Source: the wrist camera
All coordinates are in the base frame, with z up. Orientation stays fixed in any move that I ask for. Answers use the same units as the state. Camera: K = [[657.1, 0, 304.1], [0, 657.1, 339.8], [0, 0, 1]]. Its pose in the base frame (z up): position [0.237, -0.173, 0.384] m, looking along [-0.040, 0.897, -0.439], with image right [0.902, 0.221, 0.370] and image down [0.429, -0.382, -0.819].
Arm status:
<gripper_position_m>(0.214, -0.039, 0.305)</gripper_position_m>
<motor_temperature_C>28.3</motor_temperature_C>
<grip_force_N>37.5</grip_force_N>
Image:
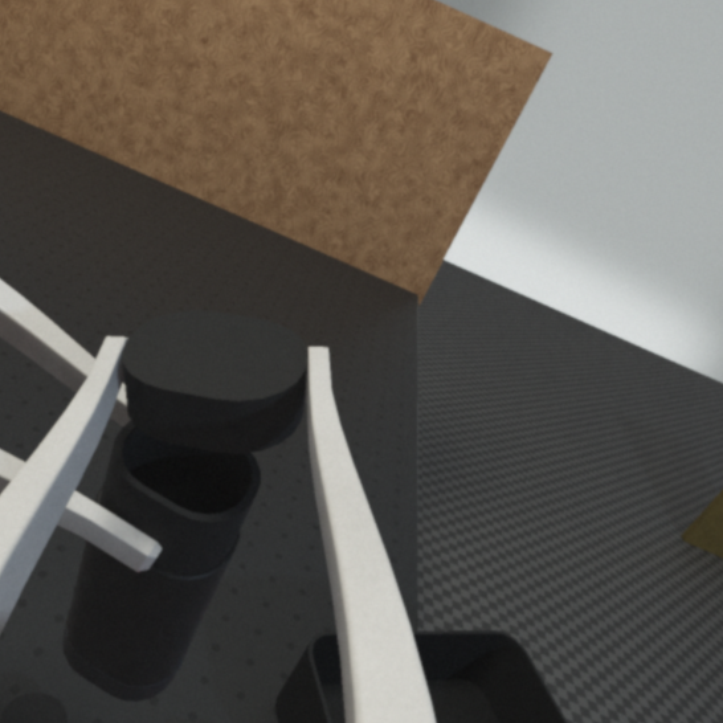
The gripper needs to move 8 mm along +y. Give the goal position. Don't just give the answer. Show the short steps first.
Now at (0.214, -0.039, 0.305)
Move by (0.000, 0.008, 0.000)
x: 0.214 + 0.000 = 0.214
y: -0.039 + 0.008 = -0.031
z: 0.305 + 0.000 = 0.305
So: (0.214, -0.031, 0.305)
